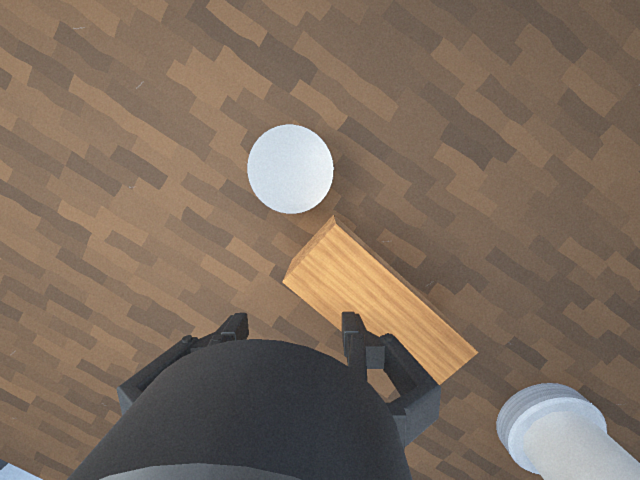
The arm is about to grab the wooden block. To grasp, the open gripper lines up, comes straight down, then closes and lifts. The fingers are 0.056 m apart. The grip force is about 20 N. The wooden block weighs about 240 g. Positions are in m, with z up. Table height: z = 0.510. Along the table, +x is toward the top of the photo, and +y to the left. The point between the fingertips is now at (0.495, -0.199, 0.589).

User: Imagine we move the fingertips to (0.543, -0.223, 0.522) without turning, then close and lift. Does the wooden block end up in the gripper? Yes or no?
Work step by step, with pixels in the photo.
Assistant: Open fingertips: (298, 227) and (367, 226)
Their height above the table: 0.012 m
Way in: clear.
The fingers overlap it by 0.041 m from their tips.
They meet a corner or a slope.
That's too steep for friction to hold.
Answer: No

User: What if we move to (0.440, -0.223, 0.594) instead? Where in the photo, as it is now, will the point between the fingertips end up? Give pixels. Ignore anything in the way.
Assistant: (333, 408)

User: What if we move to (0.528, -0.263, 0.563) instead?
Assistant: (393, 259)

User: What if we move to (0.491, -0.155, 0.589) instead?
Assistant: (222, 329)

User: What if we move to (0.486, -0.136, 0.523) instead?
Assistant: (231, 291)

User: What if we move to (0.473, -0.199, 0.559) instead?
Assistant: (300, 329)

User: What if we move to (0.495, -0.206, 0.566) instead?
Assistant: (308, 305)

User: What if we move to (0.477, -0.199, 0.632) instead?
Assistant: (284, 409)
